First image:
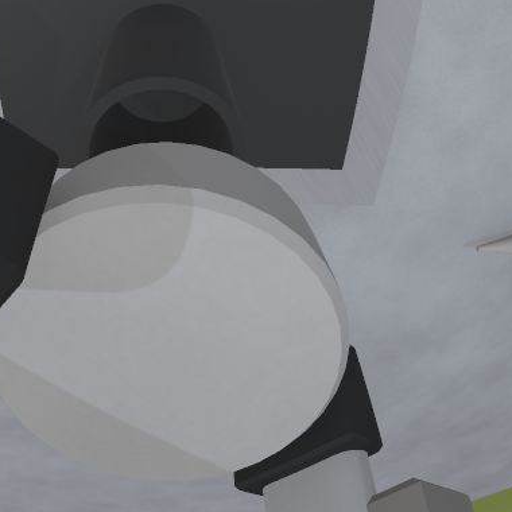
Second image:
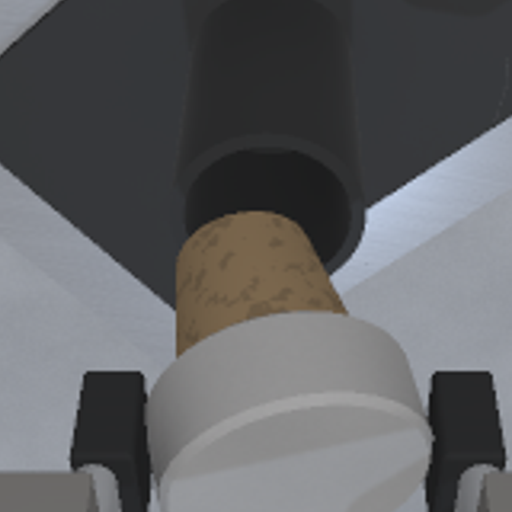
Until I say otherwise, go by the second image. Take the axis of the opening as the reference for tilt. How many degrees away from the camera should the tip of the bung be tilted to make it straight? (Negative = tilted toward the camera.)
9°
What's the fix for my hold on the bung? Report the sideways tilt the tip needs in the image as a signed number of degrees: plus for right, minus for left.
12°
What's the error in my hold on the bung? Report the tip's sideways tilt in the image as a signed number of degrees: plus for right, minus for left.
-12°
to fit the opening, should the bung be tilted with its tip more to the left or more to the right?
right
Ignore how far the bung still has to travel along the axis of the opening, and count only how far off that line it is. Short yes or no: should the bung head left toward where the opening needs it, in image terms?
No
